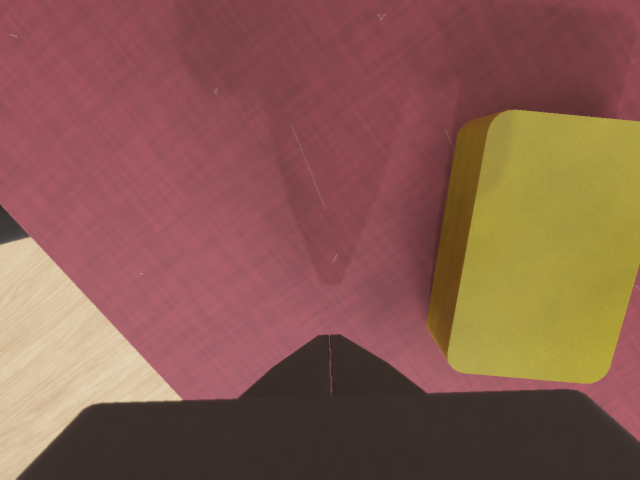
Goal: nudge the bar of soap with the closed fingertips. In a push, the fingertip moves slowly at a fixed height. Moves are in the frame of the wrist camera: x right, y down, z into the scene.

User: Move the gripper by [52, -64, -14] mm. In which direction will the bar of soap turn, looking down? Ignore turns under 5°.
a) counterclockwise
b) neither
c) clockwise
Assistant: c

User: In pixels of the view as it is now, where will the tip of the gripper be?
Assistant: [494, 168]
